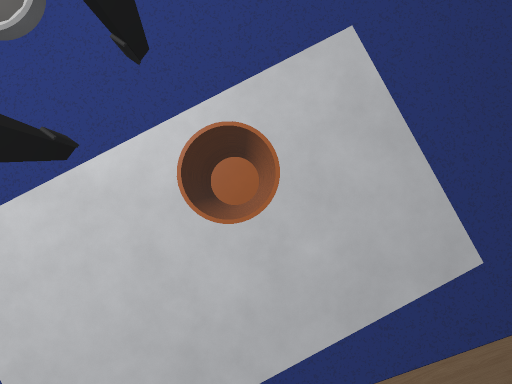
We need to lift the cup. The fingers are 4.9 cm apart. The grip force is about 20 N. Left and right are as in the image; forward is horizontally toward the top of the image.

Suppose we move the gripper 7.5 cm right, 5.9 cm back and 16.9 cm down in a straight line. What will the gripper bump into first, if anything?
The cup
